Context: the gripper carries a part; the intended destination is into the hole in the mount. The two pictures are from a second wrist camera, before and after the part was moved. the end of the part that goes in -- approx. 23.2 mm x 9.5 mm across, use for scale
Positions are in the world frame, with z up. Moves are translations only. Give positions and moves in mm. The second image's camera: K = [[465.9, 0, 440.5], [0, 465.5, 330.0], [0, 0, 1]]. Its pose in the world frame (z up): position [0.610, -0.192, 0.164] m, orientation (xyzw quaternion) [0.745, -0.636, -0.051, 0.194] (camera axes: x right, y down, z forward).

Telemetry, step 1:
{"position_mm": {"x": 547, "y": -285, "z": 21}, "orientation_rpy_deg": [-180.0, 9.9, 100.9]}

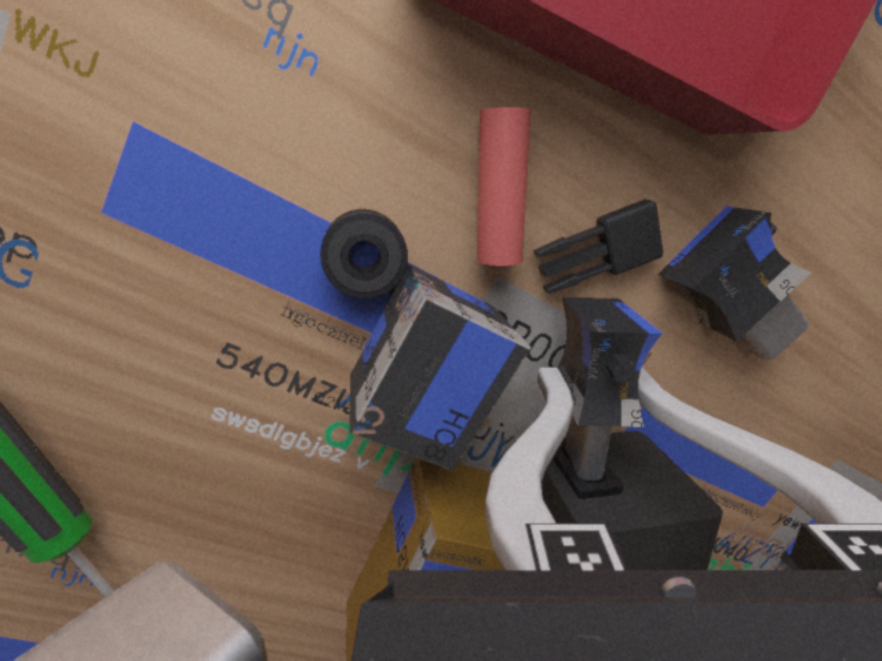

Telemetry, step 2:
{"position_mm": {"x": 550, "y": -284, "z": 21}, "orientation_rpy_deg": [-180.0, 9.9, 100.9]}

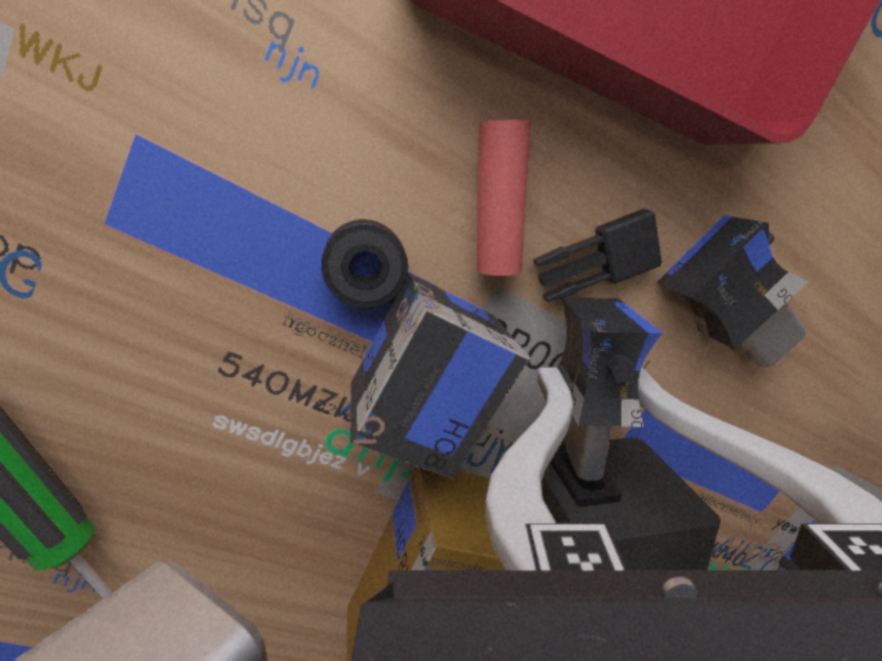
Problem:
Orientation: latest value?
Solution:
[-180.0, 9.9, 100.9]

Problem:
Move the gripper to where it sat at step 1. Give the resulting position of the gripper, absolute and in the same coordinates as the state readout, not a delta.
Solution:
{"x": 547, "y": -285, "z": 21}

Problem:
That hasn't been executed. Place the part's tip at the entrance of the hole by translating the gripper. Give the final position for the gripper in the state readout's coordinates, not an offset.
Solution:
{"x": 546, "y": -285, "z": 21}

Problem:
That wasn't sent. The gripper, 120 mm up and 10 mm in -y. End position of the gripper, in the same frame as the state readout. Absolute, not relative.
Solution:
{"x": 550, "y": -294, "z": 141}
